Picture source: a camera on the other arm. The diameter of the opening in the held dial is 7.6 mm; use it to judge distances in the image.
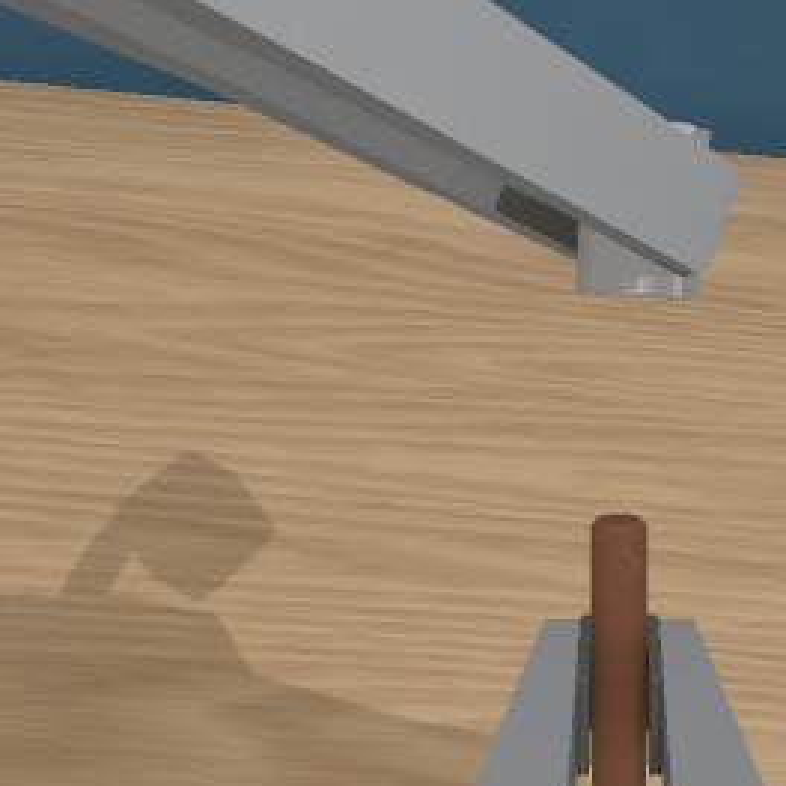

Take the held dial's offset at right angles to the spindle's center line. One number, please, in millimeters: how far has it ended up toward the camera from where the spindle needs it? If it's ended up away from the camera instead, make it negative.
-8.0 mm

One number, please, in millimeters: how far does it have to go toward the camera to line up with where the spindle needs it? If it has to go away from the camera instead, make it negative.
+8.0 mm

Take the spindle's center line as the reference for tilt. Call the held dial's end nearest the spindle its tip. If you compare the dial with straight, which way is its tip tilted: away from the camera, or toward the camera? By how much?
Toward the camera, 5 degrees

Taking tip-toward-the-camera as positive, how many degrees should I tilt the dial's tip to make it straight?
-5 degrees

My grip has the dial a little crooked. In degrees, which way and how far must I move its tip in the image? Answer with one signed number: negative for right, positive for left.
-4°

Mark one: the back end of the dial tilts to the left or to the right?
right

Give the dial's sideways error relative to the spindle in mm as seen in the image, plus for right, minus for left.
+2.1 mm

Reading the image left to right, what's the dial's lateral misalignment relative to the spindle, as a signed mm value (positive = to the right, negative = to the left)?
+2.1 mm

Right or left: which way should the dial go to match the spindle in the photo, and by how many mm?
Left, 2.1 mm
